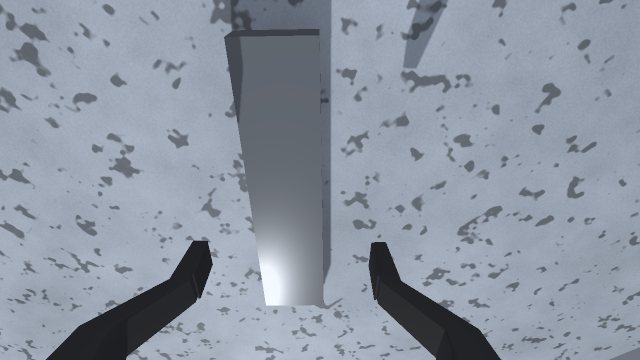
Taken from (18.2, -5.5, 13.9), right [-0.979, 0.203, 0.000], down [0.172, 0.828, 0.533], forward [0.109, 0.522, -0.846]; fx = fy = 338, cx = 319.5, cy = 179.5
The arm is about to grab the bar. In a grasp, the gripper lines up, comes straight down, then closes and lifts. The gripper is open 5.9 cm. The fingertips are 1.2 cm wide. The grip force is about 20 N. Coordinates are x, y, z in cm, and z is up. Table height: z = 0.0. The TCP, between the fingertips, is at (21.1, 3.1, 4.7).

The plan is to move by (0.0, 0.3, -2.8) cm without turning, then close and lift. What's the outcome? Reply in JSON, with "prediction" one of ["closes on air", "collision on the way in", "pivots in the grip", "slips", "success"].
{"prediction": "closes on air"}

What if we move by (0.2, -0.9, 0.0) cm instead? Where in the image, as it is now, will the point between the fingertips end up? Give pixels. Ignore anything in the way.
(278, 236)

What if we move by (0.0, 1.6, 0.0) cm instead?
(301, 282)

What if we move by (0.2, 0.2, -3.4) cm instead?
(293, 203)

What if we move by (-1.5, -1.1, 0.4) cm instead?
(324, 233)

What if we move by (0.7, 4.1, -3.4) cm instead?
(301, 265)

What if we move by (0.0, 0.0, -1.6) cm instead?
(293, 226)

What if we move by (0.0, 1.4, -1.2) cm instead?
(300, 257)

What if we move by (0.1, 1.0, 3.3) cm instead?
(285, 355)
